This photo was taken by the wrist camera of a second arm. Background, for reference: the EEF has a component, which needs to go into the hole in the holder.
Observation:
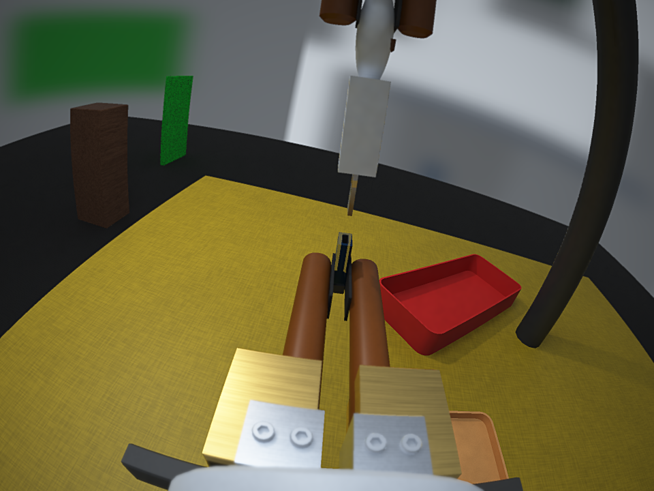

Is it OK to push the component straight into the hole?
Yes. It's lined up and straight, so slide it straight in.
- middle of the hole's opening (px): [345, 238]
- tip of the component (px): [349, 212]
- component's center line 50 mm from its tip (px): [368, 81]
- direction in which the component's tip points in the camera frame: [-0.11, 0.87, 0.48]
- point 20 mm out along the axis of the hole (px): [352, 192]
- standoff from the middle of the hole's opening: 11.5 mm
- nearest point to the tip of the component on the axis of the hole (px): [349, 212]
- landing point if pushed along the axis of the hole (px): [345, 238]
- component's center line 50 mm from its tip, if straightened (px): [369, 81]
